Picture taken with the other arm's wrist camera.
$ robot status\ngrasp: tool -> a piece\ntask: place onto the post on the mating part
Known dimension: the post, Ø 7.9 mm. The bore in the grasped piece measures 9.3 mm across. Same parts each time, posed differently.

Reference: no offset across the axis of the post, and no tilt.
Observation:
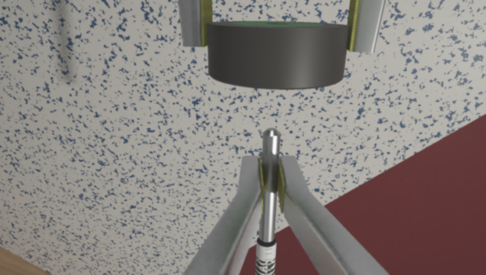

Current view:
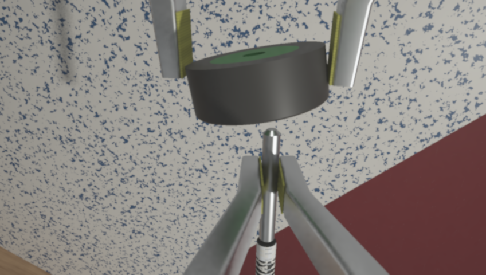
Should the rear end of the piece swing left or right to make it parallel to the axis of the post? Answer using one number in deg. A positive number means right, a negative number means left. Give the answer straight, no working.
10
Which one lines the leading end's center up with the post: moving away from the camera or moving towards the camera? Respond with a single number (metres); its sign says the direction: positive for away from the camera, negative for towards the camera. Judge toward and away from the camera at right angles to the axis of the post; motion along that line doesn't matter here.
0.005
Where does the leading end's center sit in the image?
(261, 103)

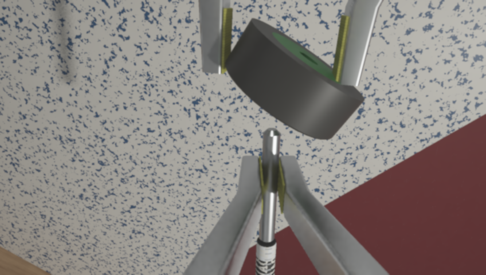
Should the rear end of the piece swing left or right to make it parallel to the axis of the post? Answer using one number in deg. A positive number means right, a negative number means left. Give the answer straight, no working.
-32
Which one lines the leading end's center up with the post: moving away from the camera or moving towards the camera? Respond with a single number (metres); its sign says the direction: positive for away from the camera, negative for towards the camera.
0.000
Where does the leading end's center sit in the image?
(279, 97)

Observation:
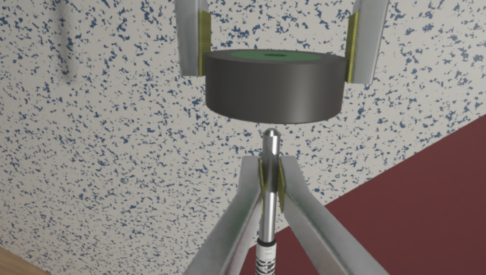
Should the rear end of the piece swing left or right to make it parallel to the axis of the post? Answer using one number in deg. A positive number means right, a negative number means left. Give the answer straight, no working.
-1
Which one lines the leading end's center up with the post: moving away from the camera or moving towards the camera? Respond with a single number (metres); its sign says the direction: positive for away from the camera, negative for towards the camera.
0.005
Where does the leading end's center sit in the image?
(272, 105)

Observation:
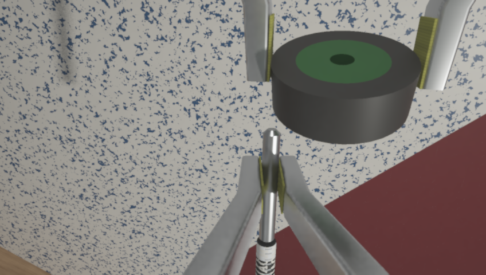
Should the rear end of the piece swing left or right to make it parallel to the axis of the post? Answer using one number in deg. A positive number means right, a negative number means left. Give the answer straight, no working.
2
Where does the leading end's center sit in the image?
(337, 102)

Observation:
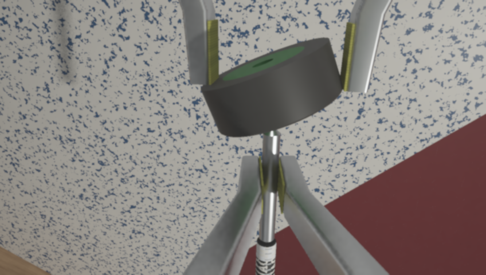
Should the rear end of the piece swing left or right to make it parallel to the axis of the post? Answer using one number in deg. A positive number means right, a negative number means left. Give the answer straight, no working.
22
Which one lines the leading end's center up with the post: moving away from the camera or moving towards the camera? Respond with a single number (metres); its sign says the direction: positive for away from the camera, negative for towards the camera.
0.001
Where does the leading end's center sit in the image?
(278, 107)

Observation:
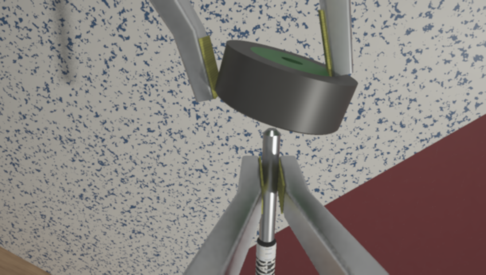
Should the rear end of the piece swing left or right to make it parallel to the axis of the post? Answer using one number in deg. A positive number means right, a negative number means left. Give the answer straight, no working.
-15
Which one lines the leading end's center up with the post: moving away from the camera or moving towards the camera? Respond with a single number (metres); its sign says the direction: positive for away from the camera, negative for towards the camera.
0.000
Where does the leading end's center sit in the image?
(276, 106)

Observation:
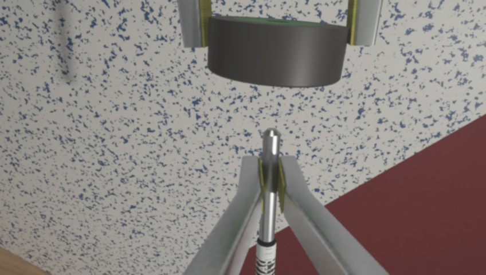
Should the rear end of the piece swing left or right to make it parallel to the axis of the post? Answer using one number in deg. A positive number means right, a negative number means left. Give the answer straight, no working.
-3
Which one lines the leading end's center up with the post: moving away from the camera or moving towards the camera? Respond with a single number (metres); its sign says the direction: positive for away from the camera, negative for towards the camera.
-0.002
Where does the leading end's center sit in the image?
(273, 72)
